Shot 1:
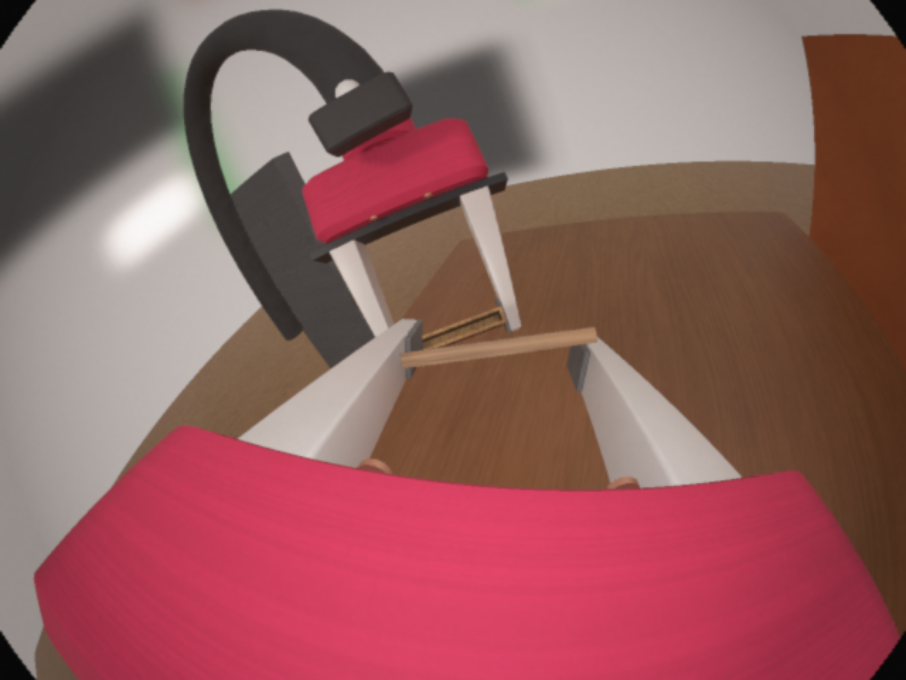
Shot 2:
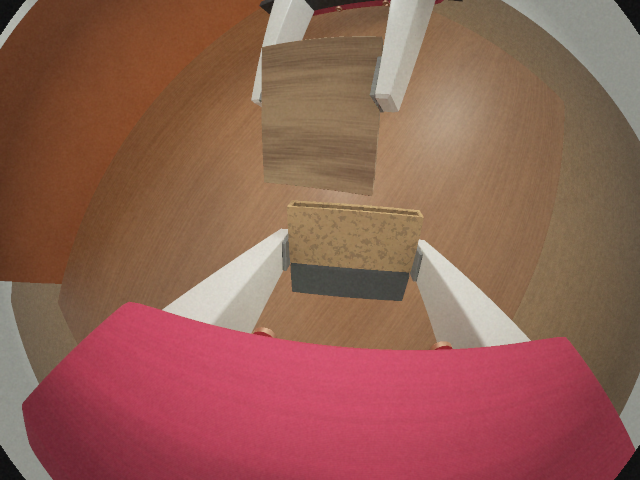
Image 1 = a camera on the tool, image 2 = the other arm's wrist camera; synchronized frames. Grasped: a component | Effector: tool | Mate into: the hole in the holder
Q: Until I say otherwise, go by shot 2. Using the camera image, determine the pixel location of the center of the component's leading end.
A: (315, 186)
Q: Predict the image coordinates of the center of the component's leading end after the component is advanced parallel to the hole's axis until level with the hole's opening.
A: (315, 195)
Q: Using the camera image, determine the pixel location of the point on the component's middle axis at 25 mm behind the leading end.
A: (316, 139)
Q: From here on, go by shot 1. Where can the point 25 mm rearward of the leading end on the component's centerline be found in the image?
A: (495, 345)
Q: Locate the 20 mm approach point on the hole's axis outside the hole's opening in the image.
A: (443, 333)
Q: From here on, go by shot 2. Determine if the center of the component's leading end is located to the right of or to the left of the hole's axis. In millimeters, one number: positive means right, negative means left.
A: -20.6
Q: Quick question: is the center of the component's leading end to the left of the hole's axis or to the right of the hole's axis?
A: Left
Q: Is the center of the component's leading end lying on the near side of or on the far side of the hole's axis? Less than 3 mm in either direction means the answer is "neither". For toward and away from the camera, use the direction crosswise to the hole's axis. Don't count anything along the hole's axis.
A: Far side
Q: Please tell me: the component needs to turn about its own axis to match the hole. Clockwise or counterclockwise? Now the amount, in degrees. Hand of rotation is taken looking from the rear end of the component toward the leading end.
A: Counterclockwise, 13°
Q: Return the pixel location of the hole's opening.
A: (356, 207)
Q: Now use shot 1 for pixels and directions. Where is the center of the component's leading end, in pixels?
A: (494, 344)
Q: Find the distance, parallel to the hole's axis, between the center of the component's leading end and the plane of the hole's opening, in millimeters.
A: 4.8 mm
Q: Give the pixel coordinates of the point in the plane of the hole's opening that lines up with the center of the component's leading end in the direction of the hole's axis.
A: (494, 344)
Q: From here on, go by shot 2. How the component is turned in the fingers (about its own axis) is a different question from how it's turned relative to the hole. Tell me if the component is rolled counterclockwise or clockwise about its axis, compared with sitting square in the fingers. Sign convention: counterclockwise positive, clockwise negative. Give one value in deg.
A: 12
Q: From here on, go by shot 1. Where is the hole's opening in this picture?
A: (448, 334)
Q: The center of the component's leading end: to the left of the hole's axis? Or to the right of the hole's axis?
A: Right
